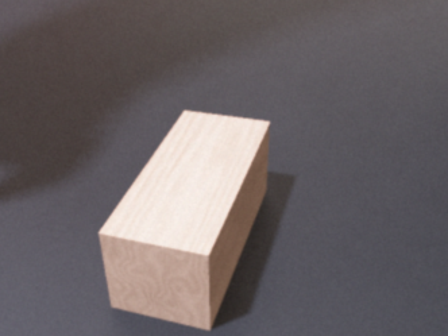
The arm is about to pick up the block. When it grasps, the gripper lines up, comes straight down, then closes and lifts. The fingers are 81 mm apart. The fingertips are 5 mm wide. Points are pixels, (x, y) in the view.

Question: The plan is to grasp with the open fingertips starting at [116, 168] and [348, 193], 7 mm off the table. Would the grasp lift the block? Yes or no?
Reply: Yes
